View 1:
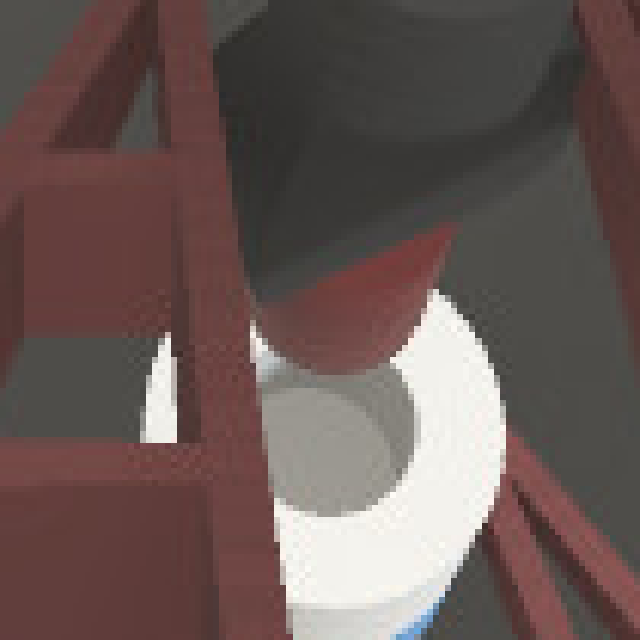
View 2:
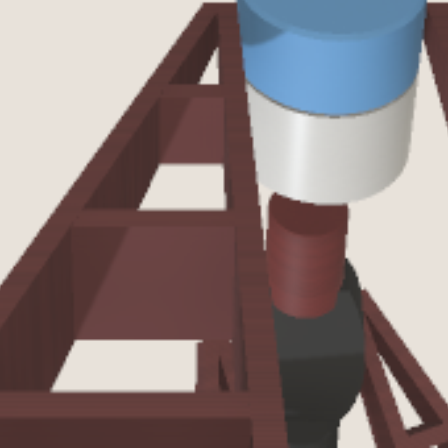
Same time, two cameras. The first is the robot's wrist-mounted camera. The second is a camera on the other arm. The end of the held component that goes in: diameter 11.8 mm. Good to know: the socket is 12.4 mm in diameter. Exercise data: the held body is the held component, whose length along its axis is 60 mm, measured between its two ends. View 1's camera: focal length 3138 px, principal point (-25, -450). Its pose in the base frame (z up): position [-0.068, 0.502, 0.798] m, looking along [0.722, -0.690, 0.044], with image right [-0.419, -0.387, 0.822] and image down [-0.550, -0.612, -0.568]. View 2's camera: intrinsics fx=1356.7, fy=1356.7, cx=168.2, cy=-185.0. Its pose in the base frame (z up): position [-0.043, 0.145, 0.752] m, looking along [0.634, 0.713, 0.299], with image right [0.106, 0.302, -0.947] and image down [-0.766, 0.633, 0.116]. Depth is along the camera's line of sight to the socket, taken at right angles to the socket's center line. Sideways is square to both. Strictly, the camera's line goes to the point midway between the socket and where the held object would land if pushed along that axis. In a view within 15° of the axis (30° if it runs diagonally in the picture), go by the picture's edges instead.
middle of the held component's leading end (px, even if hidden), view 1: (331, 284)
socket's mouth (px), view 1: (325, 421)
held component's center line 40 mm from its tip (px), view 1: (402, 43)
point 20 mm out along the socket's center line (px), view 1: (354, 332)
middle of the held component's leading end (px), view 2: (308, 206)
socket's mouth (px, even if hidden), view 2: (320, 138)
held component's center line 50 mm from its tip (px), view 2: (294, 424)
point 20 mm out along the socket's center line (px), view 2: (313, 240)
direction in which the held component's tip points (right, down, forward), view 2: [0.00, -0.86, -0.51]
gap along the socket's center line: 17 mm
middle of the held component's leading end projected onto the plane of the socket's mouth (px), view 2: (314, 118)
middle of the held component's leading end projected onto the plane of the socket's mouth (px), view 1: (308, 364)

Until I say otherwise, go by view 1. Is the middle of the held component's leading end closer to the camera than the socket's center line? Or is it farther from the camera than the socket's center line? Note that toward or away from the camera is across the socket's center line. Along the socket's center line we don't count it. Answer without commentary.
farther

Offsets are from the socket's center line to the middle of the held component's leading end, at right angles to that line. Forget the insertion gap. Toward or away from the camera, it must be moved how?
Toward the camera

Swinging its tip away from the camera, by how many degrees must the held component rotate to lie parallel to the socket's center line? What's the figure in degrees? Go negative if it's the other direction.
0.0

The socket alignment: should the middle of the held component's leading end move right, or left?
right

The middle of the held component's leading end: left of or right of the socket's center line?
left

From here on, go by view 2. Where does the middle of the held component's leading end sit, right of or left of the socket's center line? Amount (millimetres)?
left, 1 mm

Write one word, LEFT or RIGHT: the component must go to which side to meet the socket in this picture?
RIGHT
